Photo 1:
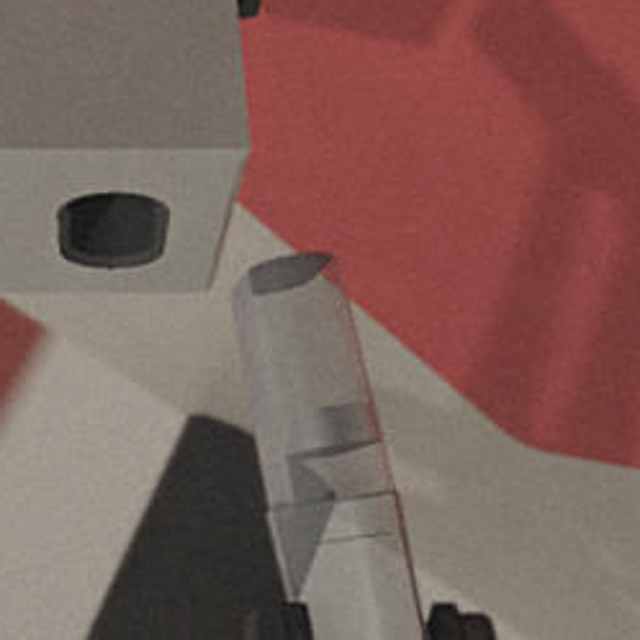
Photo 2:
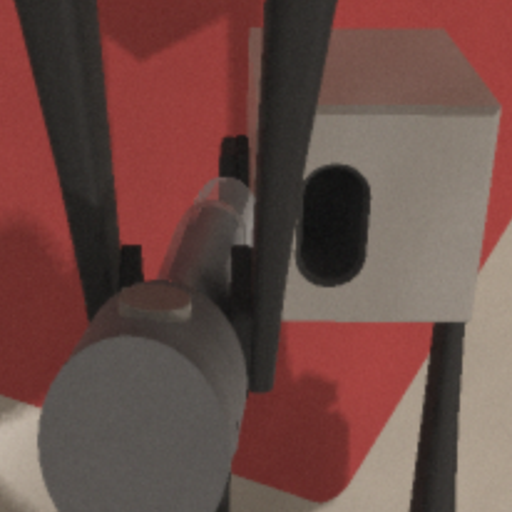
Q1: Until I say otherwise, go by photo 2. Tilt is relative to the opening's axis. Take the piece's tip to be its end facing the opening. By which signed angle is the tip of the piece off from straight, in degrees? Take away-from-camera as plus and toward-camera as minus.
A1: +8°

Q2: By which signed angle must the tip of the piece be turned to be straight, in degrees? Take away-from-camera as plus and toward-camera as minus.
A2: -8°

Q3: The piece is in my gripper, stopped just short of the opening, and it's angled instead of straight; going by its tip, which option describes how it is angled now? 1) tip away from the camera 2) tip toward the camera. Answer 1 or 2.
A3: 1

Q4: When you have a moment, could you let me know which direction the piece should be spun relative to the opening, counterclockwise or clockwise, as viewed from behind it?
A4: Counterclockwise

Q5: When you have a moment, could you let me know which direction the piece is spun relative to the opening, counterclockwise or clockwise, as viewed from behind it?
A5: Clockwise

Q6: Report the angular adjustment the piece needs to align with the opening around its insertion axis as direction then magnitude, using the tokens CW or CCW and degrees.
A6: CCW 3

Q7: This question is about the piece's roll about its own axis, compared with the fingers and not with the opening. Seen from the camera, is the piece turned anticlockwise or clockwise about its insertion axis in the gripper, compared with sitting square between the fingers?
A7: Clockwise

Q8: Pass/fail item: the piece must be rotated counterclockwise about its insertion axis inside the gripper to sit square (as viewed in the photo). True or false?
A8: True

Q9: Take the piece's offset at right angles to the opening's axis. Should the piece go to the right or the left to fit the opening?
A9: It should go to the right.

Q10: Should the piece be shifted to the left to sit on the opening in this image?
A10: No

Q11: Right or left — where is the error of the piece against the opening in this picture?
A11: Left

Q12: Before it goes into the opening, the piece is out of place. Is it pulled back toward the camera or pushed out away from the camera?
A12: Pulled back

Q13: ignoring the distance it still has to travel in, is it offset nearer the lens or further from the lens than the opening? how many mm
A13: nearer the lens, 2.8 mm

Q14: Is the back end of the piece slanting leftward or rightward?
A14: It slants leftward.

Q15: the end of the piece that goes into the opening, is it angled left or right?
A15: right
